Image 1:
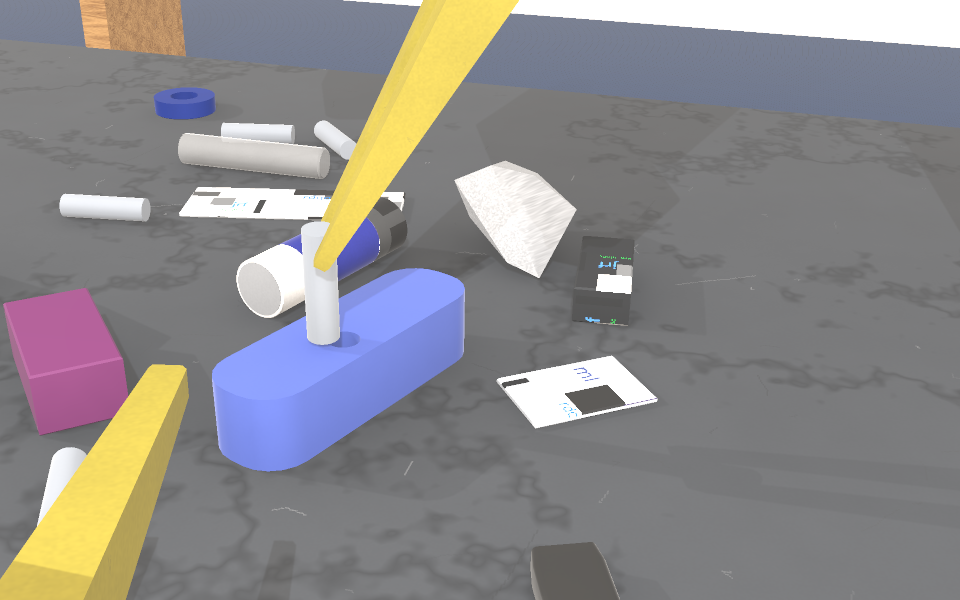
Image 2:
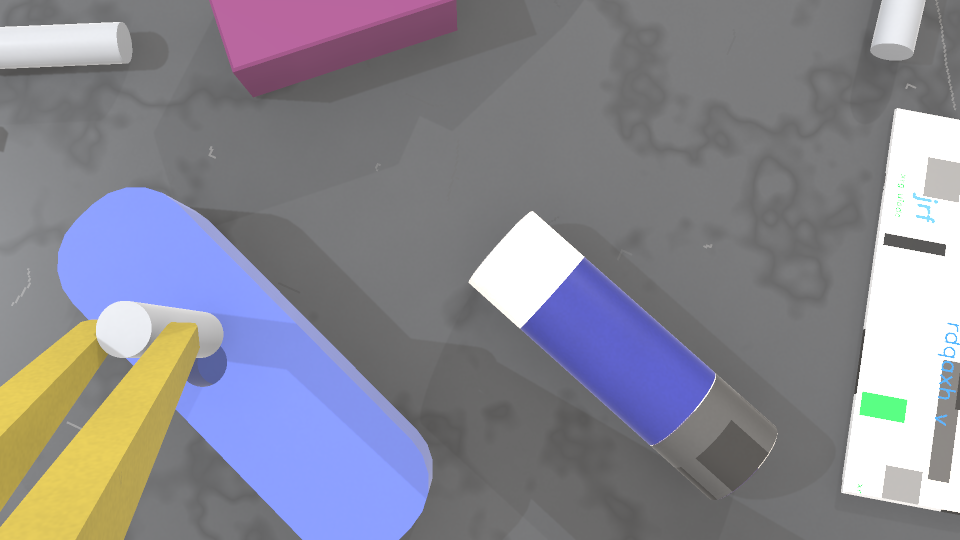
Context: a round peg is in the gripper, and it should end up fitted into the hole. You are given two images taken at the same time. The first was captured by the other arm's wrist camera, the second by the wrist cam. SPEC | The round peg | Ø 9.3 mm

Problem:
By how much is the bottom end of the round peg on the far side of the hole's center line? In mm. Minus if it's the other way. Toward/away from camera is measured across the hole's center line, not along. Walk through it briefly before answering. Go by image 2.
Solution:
Image 2: tip at [200, 334], hole at [203, 363]
Image 1: tip at [323, 336], hole at [343, 339]
Let g be the gap along the axis, d the offset away from image 2's camera, and s the offset downward in image 2
s ≈ -5.6 mm
In image 2 it looks 0.6 mm out along the axis: 0.29 g + 0.96 d + 0.05 s = 0.6
In image 1 it looks 1.2 mm out along the axis: 0.88 g - 0.48 d = 1.2
Solving: g = 1.6 mm, d = 0.4 mm
So: 0.4
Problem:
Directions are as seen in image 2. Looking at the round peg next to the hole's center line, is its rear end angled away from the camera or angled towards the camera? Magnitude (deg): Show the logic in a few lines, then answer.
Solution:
Tip at [200, 334]
30 mm back along its center line: [134, 329]
If it were straight, that would be at [146, 330]
The difference has a component of 12.0 px away from the camera
At about 6.04 px/mm, that's 12.0 / 6.04 = 2.0 mm
Its rear end leans asin(2.0 / 30) = 4° that way, so its tip points towards the camera
So: away, 4 degrees
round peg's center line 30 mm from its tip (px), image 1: [319, 241]
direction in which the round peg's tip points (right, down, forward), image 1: [-0.03, 0.86, 0.50]
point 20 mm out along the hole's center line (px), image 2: [169, 363]
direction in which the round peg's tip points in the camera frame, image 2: [0.05, 0.10, 0.99]
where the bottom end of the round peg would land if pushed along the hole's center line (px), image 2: [203, 335]
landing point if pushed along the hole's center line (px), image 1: [323, 341]
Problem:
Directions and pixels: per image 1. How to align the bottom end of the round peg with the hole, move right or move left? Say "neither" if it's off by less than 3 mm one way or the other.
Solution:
right
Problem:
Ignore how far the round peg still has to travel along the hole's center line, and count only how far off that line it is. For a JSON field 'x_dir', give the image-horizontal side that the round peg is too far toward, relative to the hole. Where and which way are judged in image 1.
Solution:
left
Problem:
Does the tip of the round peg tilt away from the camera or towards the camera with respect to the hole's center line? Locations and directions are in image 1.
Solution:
away
